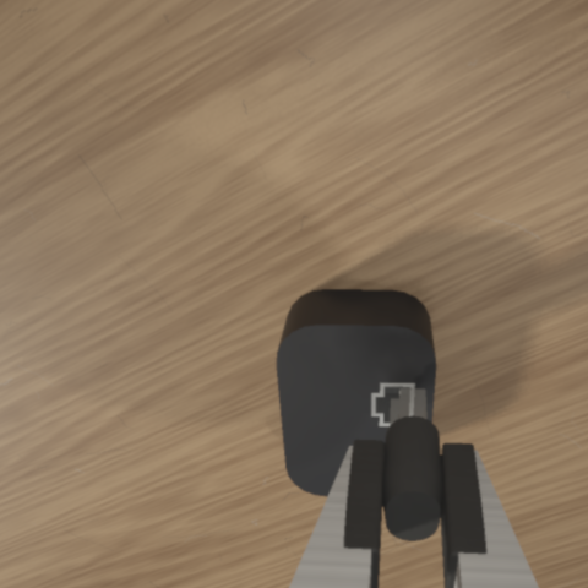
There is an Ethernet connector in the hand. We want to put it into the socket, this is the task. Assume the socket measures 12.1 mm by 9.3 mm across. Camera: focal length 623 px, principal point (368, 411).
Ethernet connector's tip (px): (411, 406)
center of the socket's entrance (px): (396, 405)
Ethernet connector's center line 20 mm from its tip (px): (412, 455)
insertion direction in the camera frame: [0.02, -0.58, 0.82]
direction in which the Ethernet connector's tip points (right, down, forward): [0.05, -0.59, 0.81]
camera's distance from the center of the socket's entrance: 16.8 cm
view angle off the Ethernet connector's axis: 35°
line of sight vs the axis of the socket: 35°
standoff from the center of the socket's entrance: 5 mm
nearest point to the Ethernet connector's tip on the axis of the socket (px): (397, 415)
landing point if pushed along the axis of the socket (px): (410, 396)

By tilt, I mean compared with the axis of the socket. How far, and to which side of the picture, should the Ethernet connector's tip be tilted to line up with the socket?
2° to the left

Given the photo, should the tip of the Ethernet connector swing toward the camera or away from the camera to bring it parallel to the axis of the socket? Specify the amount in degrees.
0°

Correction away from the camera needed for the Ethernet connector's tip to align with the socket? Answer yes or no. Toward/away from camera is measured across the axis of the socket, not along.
yes

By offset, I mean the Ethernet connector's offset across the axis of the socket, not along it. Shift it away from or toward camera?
Away
